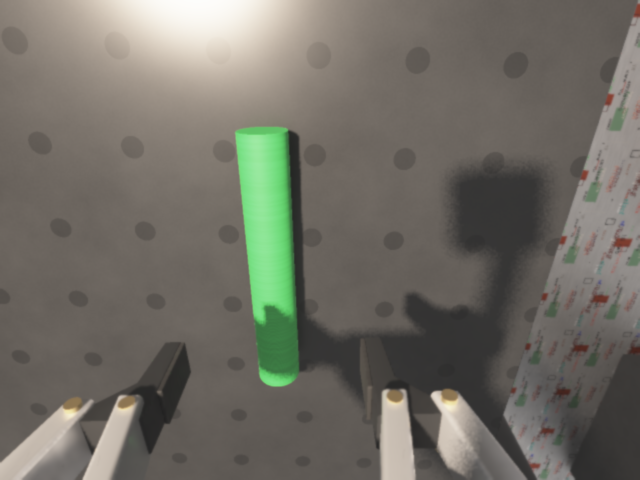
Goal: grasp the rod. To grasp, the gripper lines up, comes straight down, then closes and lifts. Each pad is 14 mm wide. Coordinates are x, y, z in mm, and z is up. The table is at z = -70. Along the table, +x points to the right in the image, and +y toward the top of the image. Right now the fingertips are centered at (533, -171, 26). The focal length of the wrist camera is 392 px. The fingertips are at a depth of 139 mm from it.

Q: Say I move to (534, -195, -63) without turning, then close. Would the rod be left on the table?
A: No.

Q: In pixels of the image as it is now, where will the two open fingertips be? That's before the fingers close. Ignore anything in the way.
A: (240, 286) and (344, 283)

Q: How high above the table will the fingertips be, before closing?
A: 7 mm
